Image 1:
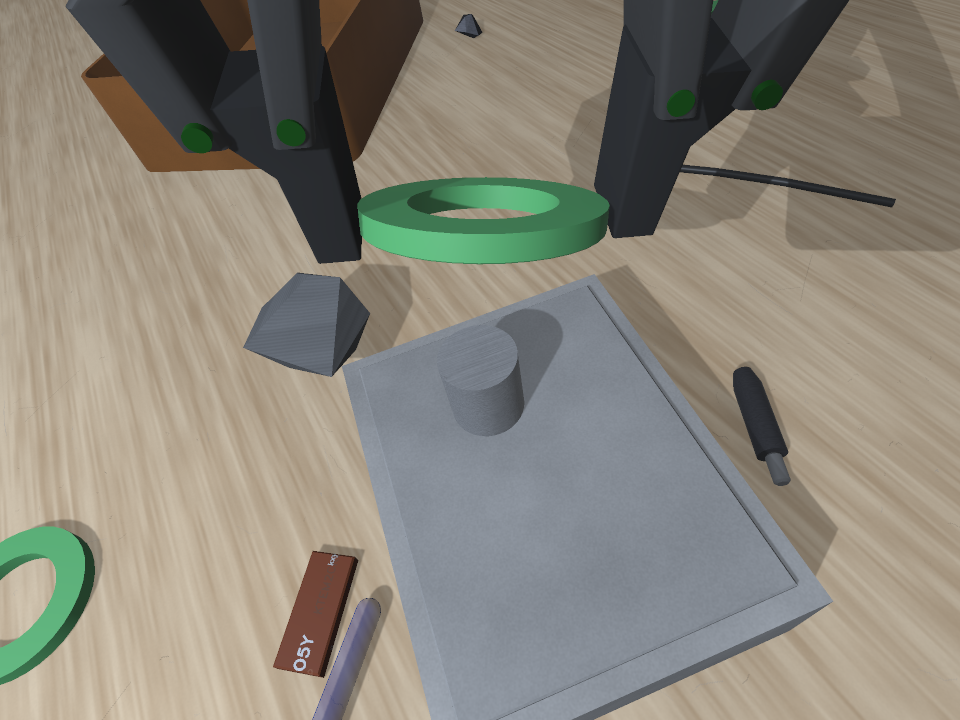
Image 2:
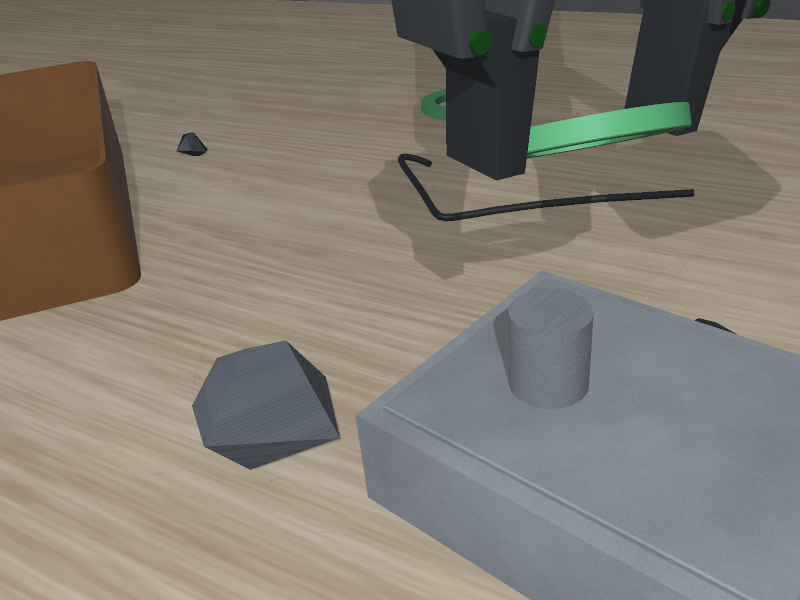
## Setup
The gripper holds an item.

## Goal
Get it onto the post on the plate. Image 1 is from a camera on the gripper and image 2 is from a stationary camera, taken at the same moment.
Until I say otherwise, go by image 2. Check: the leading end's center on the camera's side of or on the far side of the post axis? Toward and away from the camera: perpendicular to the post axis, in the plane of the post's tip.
far side
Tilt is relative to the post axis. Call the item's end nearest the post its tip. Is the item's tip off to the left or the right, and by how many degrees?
The right, 10.1°
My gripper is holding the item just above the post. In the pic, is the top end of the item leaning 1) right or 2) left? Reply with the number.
2
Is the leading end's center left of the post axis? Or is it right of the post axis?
right
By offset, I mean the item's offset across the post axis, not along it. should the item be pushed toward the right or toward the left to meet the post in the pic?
toward the left
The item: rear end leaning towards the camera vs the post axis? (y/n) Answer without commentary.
no
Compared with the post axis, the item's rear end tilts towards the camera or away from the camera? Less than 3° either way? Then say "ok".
away
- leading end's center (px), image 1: (483, 225)
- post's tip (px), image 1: (476, 356)
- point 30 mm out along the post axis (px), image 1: (460, 285)
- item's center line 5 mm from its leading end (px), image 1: (483, 203)
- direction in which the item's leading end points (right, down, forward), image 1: [0.00, 0.88, 0.48]
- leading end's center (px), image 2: (580, 146)
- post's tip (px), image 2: (550, 310)
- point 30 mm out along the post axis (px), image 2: (553, 217)
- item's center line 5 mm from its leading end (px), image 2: (577, 127)
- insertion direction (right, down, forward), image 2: [0.08, 0.84, 0.54]
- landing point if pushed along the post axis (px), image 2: (573, 301)
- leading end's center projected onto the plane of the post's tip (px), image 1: (504, 353)
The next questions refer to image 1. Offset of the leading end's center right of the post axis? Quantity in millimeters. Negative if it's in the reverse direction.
8
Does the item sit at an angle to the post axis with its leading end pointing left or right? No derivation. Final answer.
left
